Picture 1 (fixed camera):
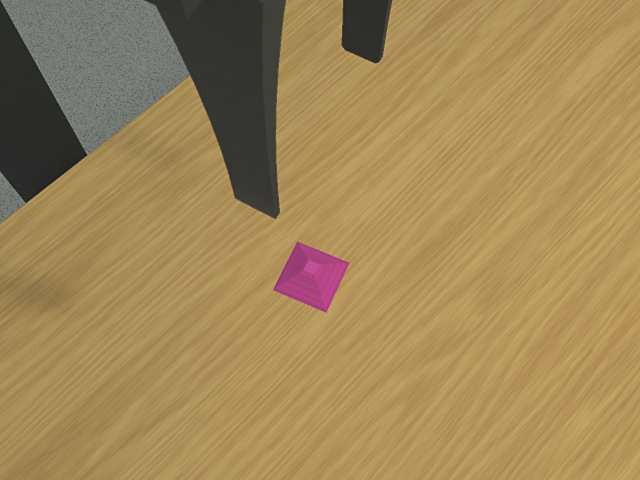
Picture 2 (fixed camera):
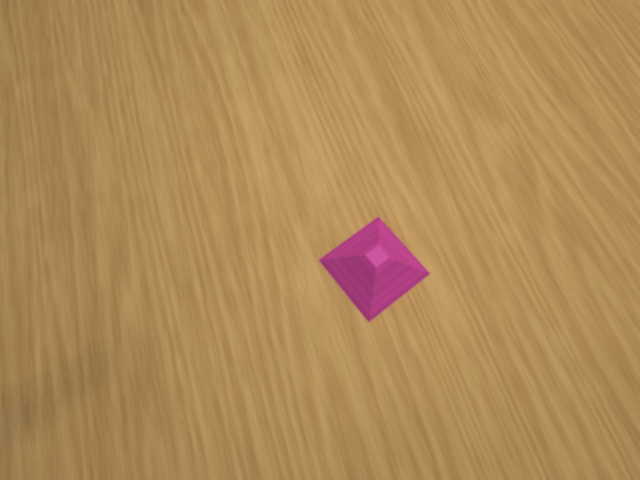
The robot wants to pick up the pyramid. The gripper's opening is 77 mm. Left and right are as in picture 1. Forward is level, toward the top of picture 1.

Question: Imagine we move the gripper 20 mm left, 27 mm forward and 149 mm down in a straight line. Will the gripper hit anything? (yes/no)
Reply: no
